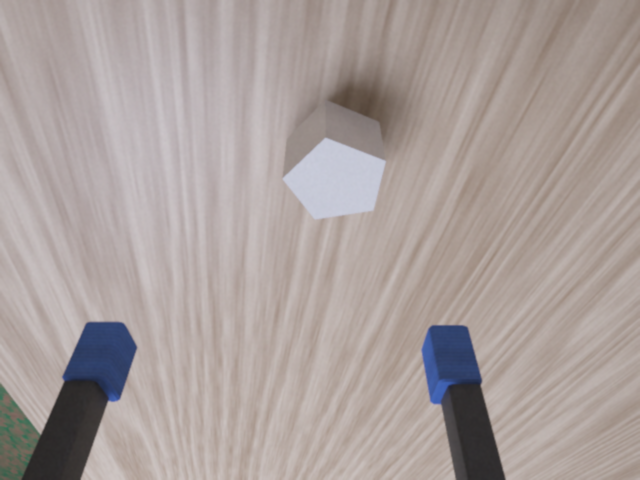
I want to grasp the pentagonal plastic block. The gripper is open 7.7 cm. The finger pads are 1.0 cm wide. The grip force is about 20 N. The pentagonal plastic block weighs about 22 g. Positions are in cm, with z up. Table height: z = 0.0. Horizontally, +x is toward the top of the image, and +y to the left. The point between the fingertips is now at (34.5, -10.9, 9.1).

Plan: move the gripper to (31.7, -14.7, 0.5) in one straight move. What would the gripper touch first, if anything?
Nothing

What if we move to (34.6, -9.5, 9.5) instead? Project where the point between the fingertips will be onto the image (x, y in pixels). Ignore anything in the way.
(220, 347)

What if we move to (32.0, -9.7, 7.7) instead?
(248, 341)

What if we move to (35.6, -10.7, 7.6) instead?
(270, 268)

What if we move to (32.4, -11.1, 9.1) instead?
(291, 376)
